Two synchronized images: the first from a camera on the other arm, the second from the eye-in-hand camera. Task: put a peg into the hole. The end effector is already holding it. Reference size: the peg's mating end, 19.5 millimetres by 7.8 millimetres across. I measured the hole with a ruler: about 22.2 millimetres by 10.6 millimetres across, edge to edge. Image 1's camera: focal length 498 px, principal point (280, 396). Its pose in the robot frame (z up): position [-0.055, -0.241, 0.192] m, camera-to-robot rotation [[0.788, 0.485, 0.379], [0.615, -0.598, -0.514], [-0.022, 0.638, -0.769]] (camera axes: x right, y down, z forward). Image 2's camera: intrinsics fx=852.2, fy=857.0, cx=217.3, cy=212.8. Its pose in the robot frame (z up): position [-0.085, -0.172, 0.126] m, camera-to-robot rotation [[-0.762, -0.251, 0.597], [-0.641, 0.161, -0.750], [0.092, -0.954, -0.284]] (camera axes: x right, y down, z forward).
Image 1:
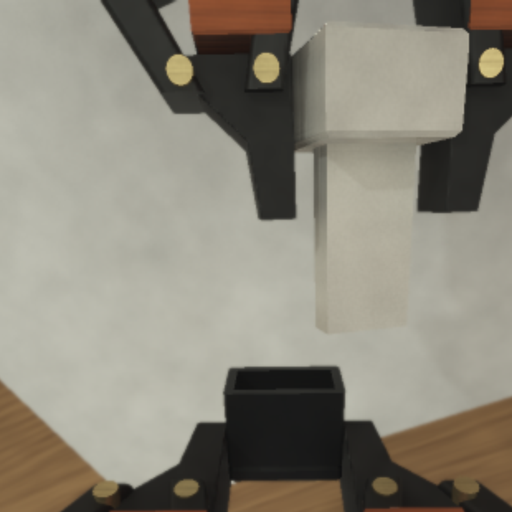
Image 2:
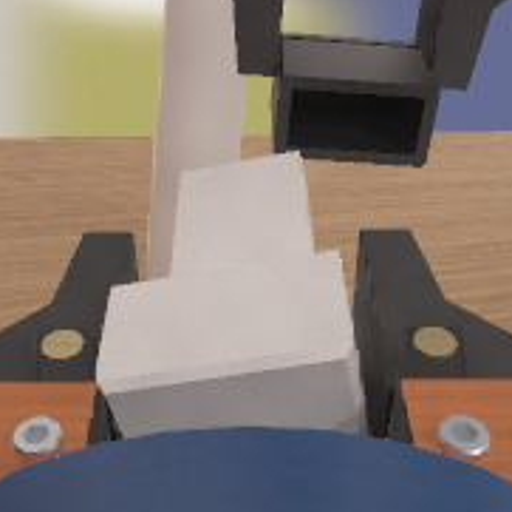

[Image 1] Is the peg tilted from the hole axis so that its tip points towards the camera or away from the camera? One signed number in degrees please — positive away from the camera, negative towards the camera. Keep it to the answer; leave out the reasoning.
-5

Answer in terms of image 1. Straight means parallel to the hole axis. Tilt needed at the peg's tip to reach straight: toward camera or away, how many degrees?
Away, 5°

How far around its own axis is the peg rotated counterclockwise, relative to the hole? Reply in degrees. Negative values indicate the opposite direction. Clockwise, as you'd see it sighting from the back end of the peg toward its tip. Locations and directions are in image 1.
16

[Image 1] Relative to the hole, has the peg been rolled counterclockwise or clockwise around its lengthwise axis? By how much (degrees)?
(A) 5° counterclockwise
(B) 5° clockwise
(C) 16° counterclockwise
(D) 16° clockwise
C

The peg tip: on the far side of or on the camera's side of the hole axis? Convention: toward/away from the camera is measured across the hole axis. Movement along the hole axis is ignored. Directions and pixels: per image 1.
Far side

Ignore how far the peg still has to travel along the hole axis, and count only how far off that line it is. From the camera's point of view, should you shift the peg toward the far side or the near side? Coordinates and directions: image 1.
The near side

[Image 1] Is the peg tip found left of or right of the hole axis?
Right

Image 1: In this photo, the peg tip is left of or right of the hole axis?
Right

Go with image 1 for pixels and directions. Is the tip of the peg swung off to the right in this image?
Yes.

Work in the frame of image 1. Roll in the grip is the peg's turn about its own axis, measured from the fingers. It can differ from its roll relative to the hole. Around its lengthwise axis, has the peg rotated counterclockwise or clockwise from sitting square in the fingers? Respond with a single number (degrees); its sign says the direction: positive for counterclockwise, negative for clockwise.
11
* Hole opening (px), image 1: (284, 379)
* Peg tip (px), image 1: (360, 326)
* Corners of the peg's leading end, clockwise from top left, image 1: (315, 327), (390, 319), (406, 326), (327, 334)
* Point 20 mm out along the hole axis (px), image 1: (283, 293)
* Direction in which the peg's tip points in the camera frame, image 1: [0.04, 0.93, 0.36]
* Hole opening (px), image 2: (354, 122)
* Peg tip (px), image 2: (244, 181)
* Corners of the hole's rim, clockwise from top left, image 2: (292, 88), (426, 98), (414, 155), (286, 146)
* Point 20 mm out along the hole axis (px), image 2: (368, 177)
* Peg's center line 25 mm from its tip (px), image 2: (245, 280)
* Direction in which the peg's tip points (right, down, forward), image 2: [0.02, -0.58, 0.82]
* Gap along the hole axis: 9.9 mm
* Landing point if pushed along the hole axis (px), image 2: (245, 155)
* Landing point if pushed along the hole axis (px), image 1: (358, 365)

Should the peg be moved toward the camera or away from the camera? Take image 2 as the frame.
toward the camera

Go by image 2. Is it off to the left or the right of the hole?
left

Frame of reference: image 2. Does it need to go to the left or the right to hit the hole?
right
